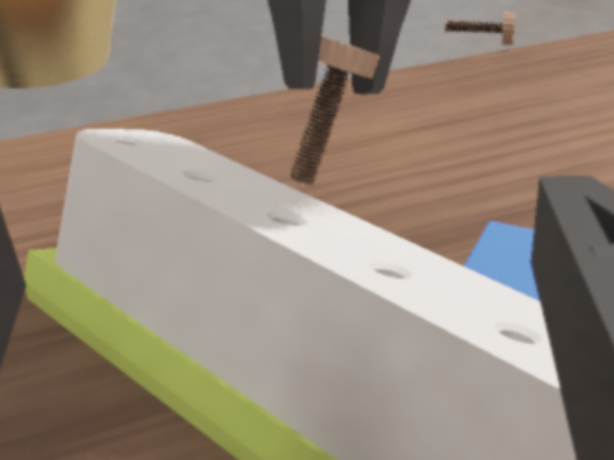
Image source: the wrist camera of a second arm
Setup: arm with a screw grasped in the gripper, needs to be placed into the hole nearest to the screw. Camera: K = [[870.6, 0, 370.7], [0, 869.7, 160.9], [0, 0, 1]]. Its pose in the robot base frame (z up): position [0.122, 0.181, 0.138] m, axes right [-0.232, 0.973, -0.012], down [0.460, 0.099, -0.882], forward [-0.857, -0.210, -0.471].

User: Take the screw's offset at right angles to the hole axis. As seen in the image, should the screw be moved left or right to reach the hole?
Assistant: Left

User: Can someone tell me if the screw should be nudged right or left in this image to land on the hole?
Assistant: It should be nudged left.

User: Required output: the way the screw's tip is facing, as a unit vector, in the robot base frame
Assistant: [0.39, -0.25, -0.88]

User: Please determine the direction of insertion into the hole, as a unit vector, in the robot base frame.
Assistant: [0.32, -0.17, -0.93]

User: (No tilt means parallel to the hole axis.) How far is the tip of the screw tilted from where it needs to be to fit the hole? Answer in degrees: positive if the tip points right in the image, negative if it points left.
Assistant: -6°

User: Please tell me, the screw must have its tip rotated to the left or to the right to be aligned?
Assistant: To the right.

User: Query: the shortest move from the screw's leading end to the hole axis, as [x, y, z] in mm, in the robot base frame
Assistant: [-0.8, -1.3, 0.0]

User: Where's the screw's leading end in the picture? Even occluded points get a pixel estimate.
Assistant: (300, 182)

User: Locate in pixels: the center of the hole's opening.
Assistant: (286, 218)

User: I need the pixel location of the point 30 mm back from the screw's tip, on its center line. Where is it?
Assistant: (346, 47)

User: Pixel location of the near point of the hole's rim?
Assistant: (285, 223)

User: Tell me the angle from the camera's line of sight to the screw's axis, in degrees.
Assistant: 80°

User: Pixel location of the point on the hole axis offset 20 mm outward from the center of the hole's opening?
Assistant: (306, 129)

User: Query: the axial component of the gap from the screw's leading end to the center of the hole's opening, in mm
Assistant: 9 mm

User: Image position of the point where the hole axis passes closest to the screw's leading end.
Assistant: (295, 179)

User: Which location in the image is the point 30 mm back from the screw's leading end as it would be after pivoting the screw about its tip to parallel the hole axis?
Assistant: (331, 43)

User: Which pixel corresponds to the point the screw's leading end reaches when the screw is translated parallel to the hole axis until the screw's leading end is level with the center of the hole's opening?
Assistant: (291, 221)

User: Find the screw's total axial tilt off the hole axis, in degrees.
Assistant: 7°
